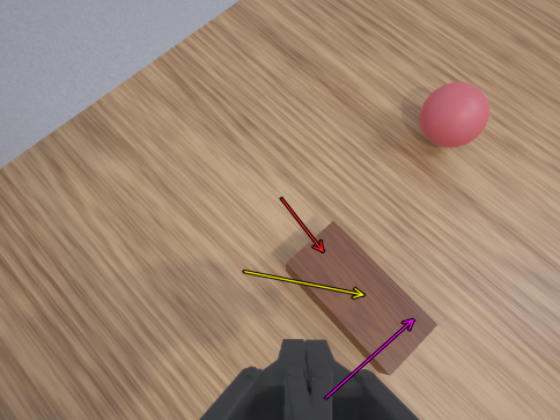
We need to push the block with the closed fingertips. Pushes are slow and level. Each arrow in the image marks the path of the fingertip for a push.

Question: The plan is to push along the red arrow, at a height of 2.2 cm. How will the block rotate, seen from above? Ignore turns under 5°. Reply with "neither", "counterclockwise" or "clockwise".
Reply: neither
